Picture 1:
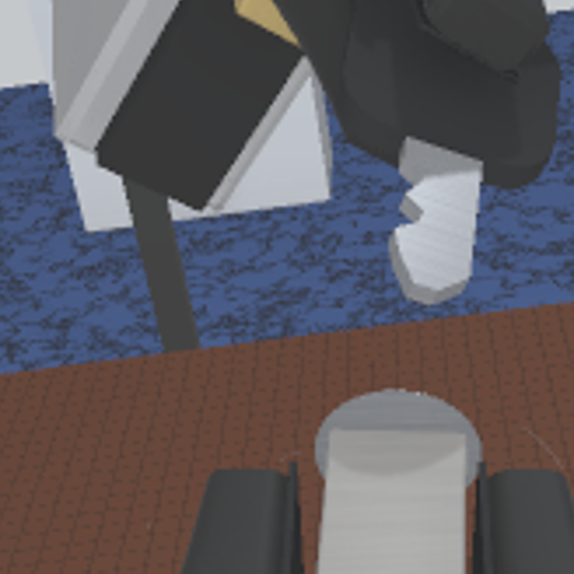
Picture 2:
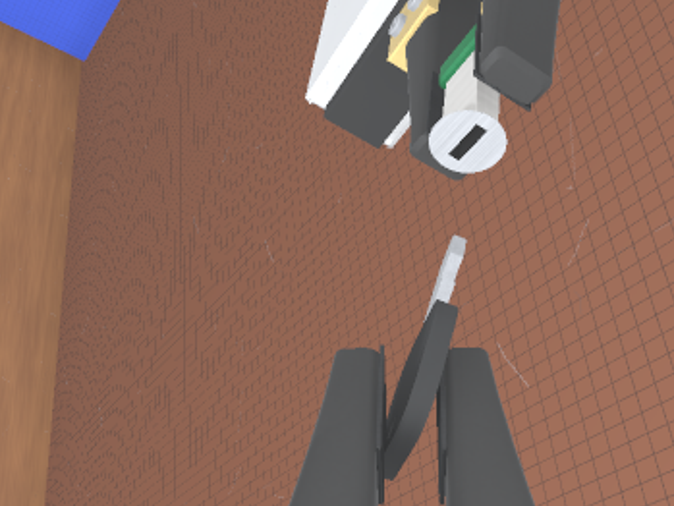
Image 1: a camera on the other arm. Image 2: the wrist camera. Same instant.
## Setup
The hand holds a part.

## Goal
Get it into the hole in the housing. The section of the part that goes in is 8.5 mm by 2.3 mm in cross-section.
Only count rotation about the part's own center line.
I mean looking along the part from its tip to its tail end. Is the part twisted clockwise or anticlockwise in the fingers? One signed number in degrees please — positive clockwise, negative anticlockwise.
-16
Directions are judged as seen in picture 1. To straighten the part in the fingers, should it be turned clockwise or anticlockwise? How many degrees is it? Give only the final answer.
Clockwise, 16 degrees
